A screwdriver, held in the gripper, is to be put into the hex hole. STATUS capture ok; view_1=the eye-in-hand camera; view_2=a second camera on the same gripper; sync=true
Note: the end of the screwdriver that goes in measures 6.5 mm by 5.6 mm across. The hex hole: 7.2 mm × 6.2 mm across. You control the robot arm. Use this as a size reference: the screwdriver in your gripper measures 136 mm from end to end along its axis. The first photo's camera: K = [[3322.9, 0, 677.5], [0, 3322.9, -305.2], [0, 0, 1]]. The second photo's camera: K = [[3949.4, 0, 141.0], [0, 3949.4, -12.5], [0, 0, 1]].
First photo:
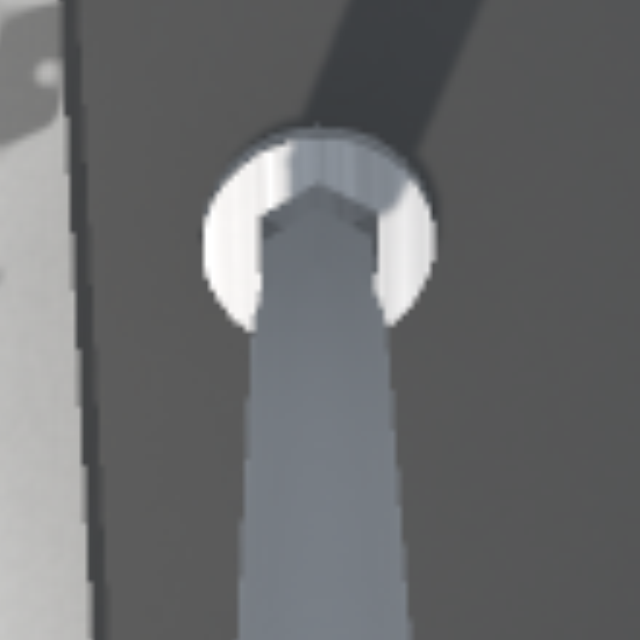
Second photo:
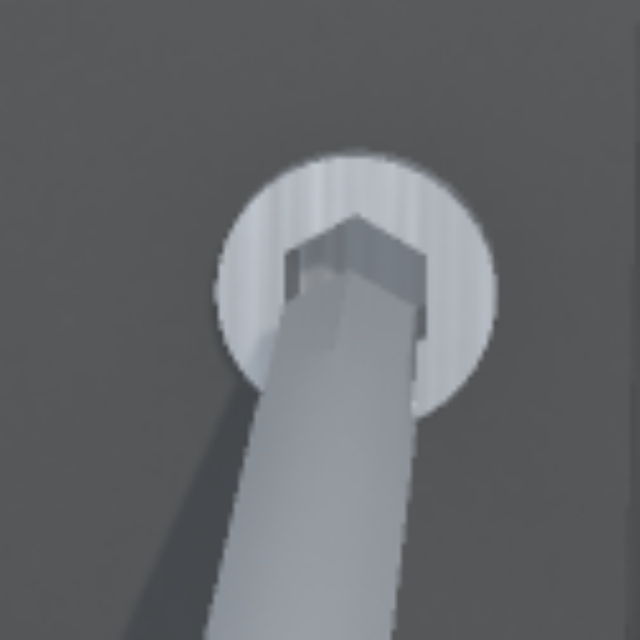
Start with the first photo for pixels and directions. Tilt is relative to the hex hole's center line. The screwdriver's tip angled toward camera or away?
away
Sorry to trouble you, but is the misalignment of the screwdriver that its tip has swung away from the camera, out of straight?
Yes
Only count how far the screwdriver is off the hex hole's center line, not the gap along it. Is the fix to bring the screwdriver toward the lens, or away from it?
Away from the lens, 0.9 mm.
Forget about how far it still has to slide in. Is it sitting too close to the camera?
Yes
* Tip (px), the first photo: (318, 267)
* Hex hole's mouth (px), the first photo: (318, 245)
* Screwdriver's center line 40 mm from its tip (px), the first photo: (322, 572)
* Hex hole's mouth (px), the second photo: (355, 294)
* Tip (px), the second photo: (349, 338)
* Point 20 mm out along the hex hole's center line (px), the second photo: (321, 401)
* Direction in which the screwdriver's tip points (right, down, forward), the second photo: [0.11, -0.27, 0.96]
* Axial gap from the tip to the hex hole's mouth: 4.6 mm
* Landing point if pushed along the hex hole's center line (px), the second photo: (356, 315)
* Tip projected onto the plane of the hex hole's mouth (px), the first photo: (316, 229)
